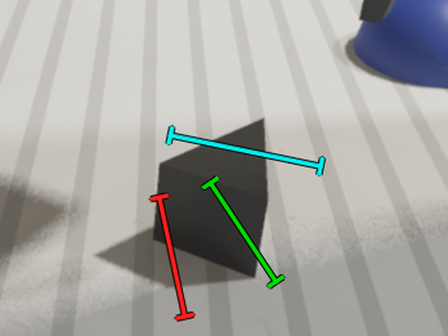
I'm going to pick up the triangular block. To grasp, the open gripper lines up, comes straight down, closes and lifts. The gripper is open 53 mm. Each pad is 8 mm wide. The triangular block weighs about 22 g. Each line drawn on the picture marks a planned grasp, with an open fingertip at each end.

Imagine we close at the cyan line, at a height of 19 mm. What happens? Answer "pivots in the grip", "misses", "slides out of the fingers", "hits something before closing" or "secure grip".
secure grip
